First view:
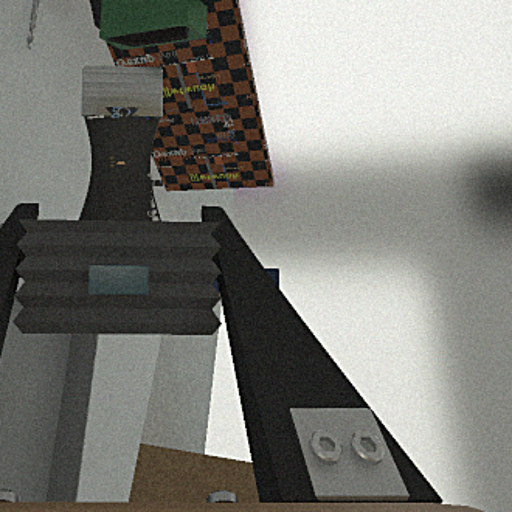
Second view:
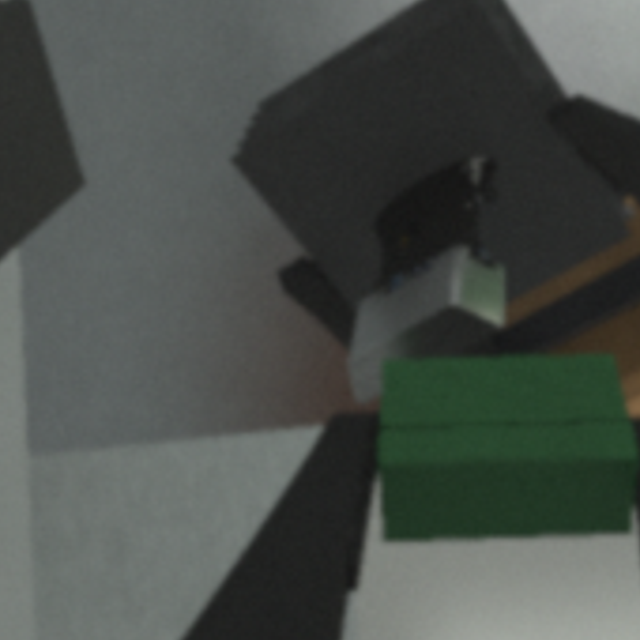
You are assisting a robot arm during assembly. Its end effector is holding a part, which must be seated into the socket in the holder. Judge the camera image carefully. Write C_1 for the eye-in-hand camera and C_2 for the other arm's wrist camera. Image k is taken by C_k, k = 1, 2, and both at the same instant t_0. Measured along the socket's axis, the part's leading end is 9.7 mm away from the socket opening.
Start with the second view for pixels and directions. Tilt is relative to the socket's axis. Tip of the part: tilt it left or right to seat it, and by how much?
Right by 4°
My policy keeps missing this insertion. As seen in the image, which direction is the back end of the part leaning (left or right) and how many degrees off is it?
Right, 4 degrees
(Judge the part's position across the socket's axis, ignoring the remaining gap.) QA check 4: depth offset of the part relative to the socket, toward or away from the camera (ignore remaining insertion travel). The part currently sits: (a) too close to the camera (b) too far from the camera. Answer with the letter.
a
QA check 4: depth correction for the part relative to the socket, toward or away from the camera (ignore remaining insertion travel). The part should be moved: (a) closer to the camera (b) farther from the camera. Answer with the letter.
b
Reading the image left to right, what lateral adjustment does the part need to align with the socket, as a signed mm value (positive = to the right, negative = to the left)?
+12.6 mm
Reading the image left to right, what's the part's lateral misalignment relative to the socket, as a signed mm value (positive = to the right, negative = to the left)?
-12.6 mm
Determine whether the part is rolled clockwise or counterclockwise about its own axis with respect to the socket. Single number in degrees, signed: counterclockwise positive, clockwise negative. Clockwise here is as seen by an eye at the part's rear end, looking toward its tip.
-33
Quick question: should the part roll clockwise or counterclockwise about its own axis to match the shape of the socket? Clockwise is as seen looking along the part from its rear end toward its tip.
counterclockwise
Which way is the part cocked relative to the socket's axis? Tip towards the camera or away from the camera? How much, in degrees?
1° towards
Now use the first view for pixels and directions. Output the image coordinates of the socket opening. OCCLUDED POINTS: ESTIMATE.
(151, 37)
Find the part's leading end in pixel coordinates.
(122, 70)
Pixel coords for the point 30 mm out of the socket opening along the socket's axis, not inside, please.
(146, 122)
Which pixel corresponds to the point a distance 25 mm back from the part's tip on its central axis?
(121, 137)
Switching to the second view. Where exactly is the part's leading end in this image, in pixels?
(415, 350)
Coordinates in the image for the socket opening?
(498, 395)
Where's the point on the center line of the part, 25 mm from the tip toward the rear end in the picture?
(425, 272)
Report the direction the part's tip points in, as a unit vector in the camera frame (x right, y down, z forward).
[0.00, 0.50, -0.86]
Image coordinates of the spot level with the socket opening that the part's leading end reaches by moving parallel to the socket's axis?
(415, 386)
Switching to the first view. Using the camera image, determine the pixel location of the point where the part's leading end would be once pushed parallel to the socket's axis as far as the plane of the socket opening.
(124, 44)
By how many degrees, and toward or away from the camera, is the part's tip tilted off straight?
2 degrees, away from the camera.
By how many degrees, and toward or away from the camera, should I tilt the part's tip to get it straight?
2 degrees, toward the camera.
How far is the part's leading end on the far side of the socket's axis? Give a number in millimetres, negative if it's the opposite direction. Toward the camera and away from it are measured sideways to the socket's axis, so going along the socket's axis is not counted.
+8.8
